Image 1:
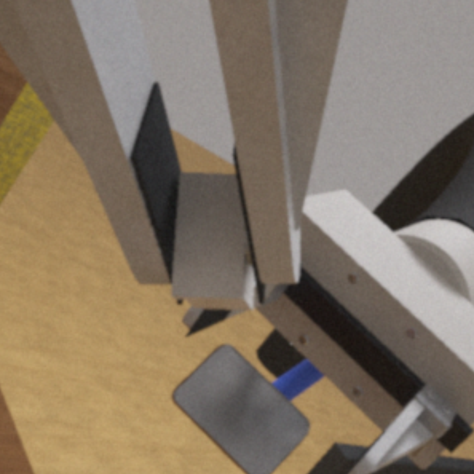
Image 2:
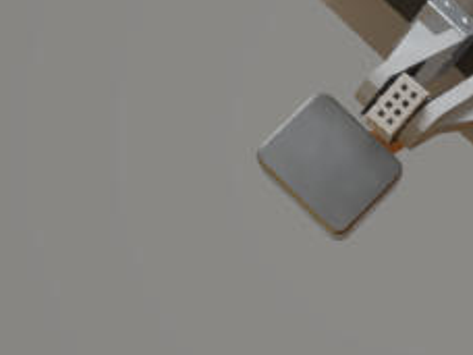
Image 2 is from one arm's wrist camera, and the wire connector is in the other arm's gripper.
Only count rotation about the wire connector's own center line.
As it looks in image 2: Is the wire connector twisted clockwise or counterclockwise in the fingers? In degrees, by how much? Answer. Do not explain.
Counterclockwise, 3°
